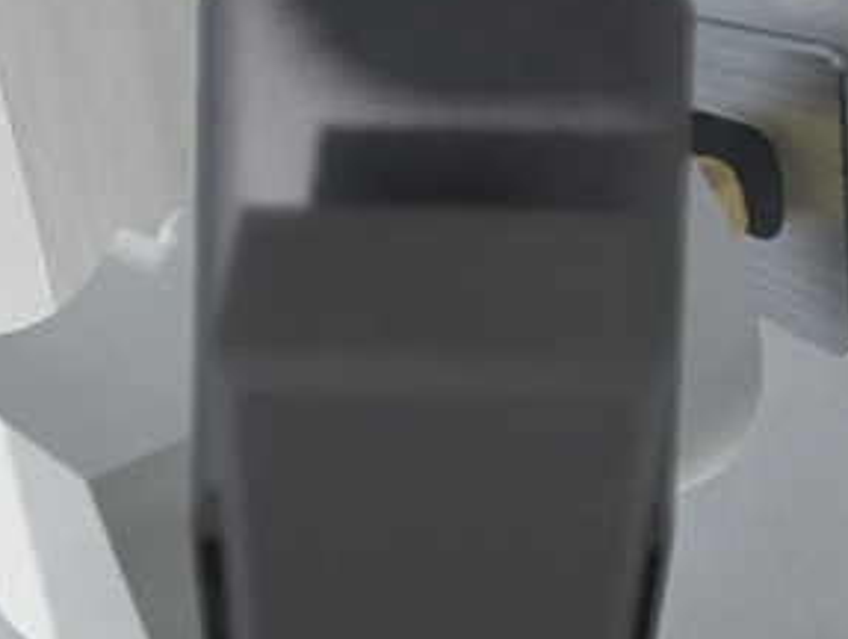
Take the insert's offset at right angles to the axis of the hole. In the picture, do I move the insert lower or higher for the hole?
Move it higher in the picture.
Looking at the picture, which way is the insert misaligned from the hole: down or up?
Down
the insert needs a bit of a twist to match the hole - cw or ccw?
cw
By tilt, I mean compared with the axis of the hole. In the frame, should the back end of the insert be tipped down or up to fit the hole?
up
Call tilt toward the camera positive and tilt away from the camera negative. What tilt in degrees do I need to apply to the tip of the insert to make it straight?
+8°
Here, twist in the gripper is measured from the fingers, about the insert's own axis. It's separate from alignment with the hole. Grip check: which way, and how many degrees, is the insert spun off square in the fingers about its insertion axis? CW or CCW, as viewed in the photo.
CCW 23°
